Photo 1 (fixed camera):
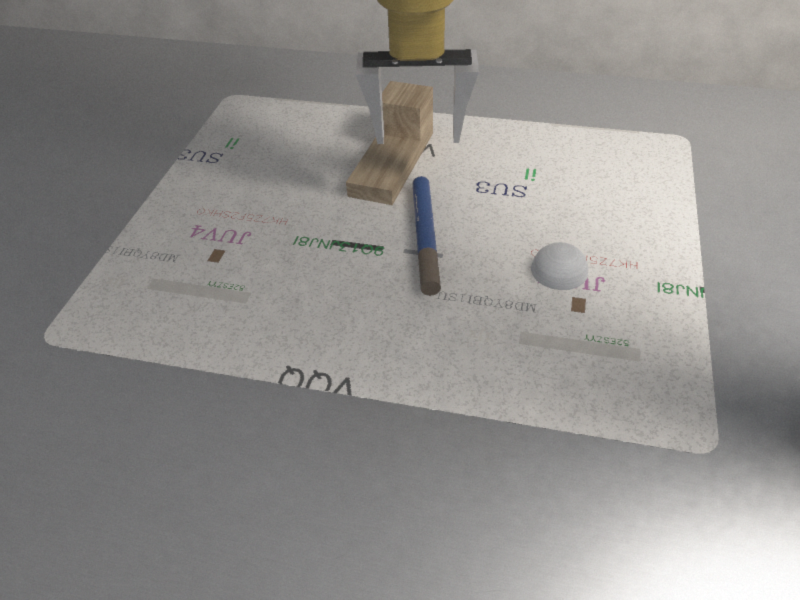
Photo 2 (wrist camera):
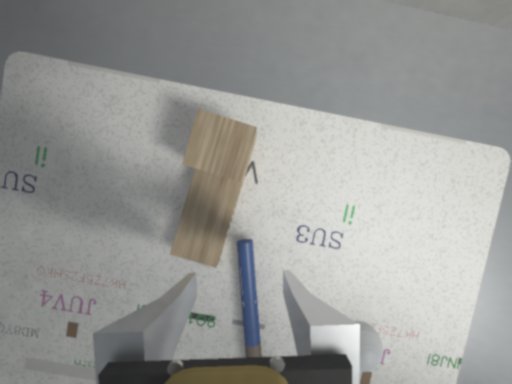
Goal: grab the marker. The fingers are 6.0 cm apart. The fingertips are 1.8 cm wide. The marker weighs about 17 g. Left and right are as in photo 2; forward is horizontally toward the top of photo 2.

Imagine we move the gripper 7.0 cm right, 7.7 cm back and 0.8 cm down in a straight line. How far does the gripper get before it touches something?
All the way
